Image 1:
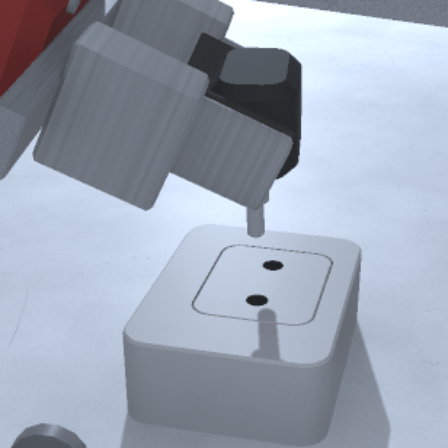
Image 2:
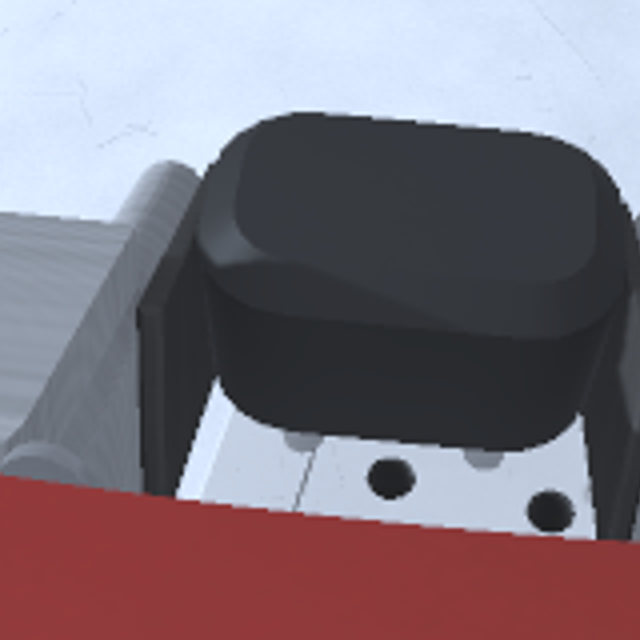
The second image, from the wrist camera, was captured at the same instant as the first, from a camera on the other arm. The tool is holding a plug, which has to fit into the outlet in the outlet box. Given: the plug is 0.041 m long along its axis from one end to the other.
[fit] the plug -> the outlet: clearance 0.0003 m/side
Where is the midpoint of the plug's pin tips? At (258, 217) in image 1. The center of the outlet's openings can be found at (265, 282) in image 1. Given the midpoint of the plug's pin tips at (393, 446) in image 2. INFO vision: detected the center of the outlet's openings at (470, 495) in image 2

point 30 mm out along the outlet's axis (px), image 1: (267, 175)
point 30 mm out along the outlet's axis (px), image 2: (493, 347)
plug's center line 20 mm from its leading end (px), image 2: (403, 341)
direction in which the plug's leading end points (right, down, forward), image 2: [-0.02, 0.62, 0.78]
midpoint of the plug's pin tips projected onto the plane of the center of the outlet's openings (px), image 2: (390, 508)
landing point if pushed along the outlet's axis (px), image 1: (258, 265)
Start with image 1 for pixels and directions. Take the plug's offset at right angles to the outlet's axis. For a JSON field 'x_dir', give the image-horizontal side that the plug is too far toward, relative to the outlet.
left
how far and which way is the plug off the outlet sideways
2.0 mm left
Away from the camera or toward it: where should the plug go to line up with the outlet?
Toward it
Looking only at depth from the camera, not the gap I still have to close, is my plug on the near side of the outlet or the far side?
It's on the far side.
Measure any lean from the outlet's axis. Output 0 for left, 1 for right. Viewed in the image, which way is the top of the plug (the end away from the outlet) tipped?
0
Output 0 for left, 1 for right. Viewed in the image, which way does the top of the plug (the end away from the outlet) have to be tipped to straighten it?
1
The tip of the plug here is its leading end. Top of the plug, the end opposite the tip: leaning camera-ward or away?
Camera-ward
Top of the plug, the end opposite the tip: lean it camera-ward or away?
Away
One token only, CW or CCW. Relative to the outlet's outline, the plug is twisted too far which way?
CCW
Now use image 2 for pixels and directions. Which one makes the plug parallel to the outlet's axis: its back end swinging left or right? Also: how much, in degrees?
2° left
